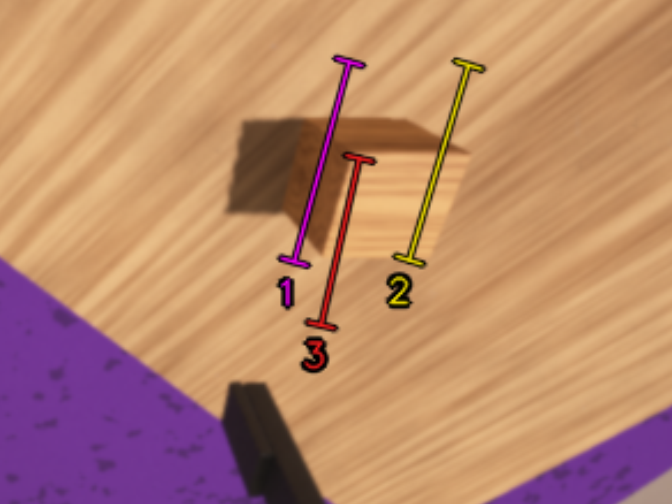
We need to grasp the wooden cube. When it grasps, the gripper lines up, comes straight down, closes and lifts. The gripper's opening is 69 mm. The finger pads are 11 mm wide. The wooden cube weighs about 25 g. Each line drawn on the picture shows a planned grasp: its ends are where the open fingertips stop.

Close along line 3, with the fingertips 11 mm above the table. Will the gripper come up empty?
Yes
